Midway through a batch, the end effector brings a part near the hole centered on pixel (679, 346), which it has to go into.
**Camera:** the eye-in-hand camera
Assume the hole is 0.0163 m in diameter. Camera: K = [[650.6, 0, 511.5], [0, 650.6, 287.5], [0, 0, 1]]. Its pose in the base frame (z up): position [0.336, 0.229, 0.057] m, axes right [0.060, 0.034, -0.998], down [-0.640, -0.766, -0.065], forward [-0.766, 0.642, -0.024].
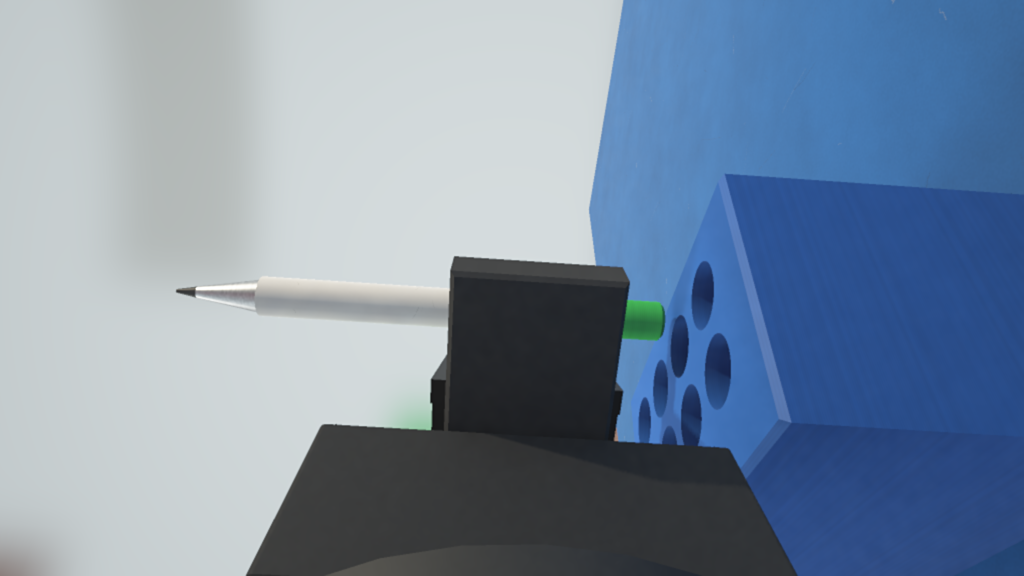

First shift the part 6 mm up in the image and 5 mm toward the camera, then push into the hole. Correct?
Not yet. That move goes the wrong way. Shift the part 6 mm down in the image and 5 mm toward the camera. Then guide it straight in.
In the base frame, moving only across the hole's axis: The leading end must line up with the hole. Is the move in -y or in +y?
-y
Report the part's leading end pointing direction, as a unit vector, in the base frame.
[0.00, 0.00, -1.00]
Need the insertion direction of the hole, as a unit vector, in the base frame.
[0.00, 0.00, -1.00]
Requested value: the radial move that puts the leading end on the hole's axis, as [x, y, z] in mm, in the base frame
[0.3, -7.9, 0.0]
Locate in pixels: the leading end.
(661, 321)
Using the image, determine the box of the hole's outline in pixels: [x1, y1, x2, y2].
[670, 314, 688, 378]
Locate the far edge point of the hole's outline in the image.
(670, 345)
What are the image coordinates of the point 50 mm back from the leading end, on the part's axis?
(473, 309)
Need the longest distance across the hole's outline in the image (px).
63 px
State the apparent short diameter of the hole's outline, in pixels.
18 px
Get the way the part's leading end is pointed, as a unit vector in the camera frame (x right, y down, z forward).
[1.00, 0.06, 0.03]
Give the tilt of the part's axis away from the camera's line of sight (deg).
75°
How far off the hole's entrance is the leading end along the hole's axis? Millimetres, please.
4 mm
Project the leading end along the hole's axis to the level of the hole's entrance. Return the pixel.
(675, 322)
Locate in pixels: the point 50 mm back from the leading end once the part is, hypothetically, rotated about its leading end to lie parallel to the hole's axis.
(473, 309)
